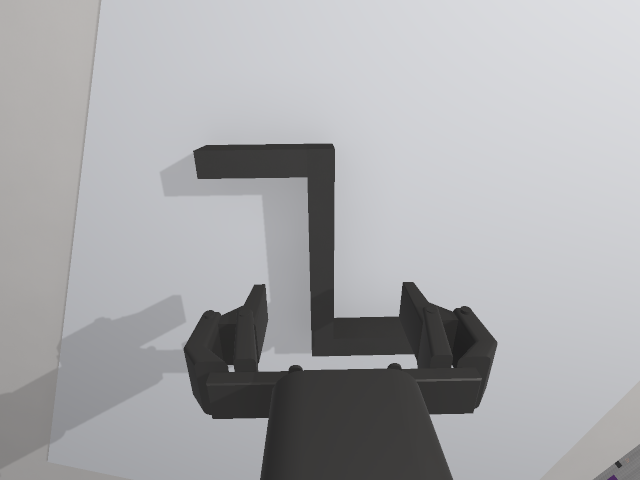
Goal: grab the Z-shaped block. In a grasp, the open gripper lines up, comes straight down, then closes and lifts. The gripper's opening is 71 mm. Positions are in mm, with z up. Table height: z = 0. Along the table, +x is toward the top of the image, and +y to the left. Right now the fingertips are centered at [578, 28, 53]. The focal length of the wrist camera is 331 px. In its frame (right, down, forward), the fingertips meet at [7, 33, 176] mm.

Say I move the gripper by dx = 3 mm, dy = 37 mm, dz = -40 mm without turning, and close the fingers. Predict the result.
A finger hits the Z-shaped block on the way in.
